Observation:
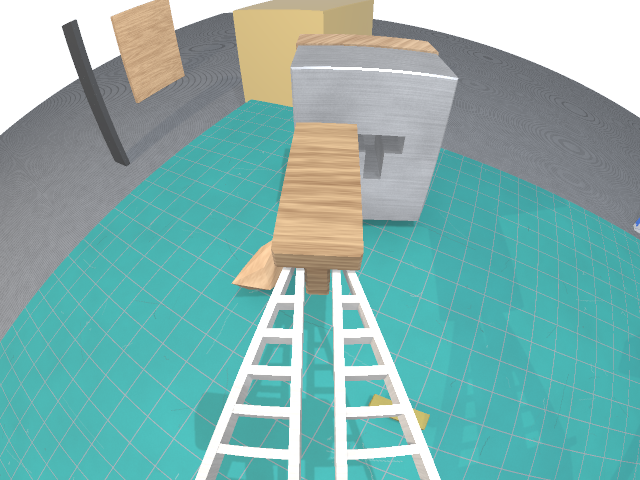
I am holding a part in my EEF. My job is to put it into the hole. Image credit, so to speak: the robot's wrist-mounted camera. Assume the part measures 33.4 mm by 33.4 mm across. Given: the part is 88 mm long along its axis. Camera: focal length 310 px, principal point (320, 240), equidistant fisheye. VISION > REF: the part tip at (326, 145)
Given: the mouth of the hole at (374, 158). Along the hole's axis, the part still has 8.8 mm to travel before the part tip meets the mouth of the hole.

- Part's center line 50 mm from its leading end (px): (321, 207)
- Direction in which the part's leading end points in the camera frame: [0.06, -0.80, 0.60]
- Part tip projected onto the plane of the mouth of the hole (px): (326, 137)
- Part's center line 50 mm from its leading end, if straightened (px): (324, 205)
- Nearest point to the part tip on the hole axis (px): (375, 166)
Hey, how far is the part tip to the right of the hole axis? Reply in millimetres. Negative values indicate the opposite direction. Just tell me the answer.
-29
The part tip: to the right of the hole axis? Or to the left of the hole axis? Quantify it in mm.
Left, 29 mm
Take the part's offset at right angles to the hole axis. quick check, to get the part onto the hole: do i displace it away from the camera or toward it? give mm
away from the camera, 18 mm
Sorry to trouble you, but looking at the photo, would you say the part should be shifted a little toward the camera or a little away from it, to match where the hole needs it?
away
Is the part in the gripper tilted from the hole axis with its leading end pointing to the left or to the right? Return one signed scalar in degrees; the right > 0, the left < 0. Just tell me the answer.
+1
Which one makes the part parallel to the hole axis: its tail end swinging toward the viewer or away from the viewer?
Toward
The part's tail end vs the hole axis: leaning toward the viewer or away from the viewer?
Away
